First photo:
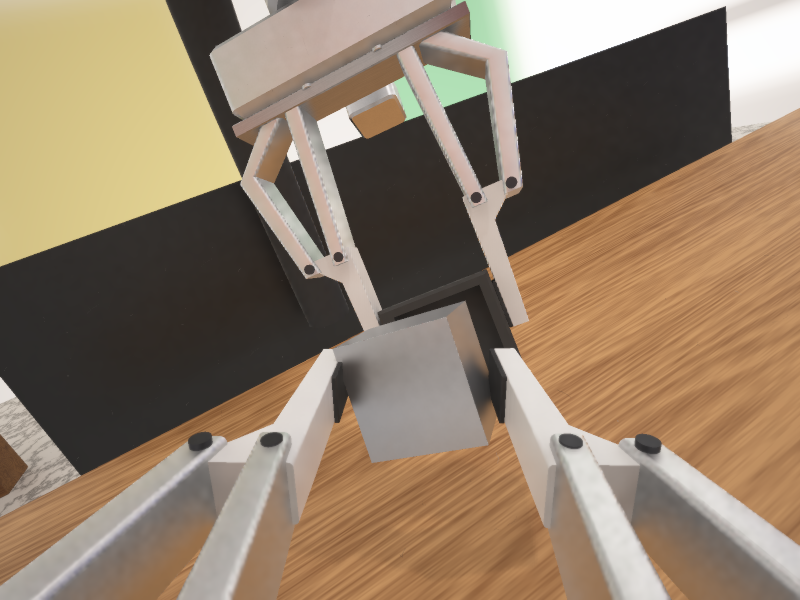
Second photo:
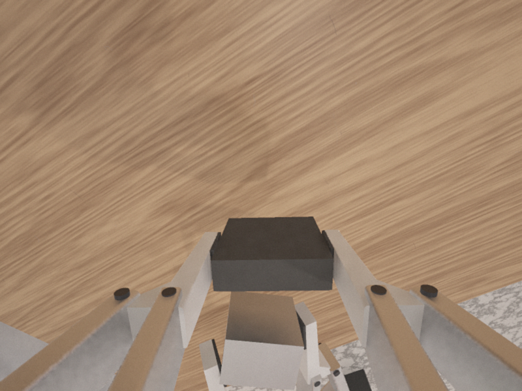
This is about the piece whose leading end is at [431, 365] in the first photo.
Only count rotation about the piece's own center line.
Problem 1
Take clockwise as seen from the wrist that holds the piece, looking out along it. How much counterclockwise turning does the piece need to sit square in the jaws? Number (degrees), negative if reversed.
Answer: -19
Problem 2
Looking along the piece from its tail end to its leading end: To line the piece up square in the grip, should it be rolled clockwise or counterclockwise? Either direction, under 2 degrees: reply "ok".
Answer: Clockwise
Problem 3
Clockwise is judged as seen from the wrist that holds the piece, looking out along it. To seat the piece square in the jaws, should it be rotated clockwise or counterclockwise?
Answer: Clockwise
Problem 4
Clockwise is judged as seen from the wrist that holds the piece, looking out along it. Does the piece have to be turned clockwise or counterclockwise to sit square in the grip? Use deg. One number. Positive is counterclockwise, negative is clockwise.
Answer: -19
